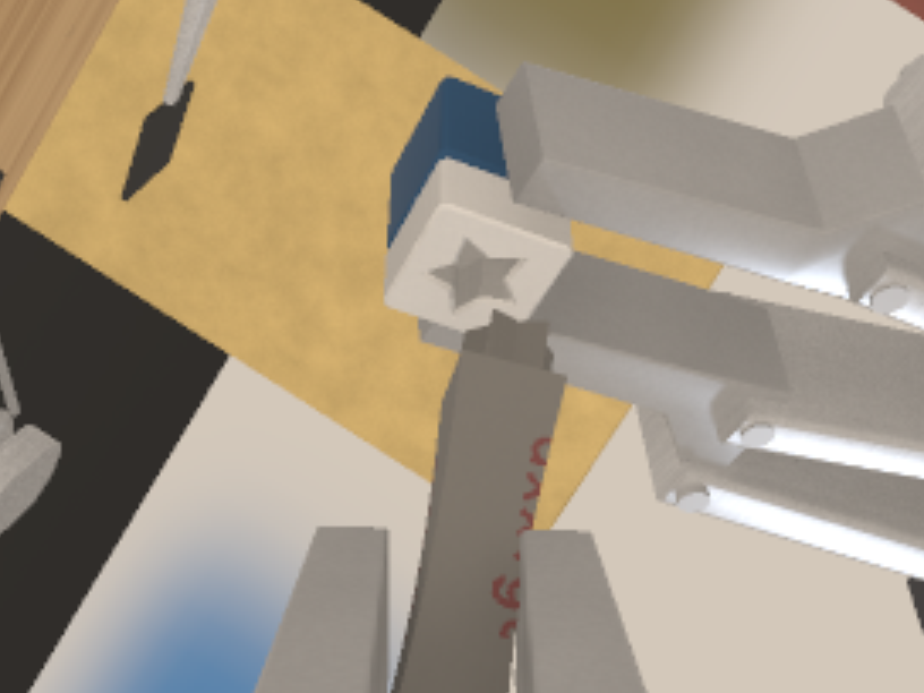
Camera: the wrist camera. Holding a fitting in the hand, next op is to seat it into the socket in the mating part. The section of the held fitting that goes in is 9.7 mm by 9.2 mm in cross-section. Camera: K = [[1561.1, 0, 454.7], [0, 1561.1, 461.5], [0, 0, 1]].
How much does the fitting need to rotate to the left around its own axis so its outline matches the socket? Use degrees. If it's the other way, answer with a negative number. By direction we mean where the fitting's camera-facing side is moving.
-13
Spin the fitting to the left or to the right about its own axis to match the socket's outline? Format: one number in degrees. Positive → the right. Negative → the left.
13
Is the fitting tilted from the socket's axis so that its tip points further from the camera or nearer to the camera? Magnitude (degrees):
Nearer, 12°
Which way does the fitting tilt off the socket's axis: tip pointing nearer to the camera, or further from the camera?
Nearer
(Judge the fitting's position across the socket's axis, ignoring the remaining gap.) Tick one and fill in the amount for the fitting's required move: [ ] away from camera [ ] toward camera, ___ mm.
Away from camera, 3 mm
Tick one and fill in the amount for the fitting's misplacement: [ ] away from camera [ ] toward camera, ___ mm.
Toward camera, 3 mm
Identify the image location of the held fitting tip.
[513, 334]
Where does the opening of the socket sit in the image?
[476, 279]
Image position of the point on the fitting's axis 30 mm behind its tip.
[464, 599]
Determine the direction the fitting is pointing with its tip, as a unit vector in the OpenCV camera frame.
[0.17, -0.87, 0.45]
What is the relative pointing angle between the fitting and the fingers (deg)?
44°
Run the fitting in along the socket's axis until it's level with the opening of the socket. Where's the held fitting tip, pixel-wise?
[512, 259]
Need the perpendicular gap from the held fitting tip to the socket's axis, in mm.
5 mm
